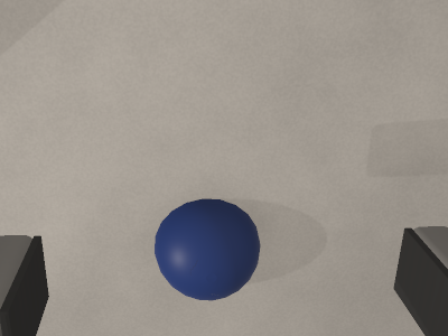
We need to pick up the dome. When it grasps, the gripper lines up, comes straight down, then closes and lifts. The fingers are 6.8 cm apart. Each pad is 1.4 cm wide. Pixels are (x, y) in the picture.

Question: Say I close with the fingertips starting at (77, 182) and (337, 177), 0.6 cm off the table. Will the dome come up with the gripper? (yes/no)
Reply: no
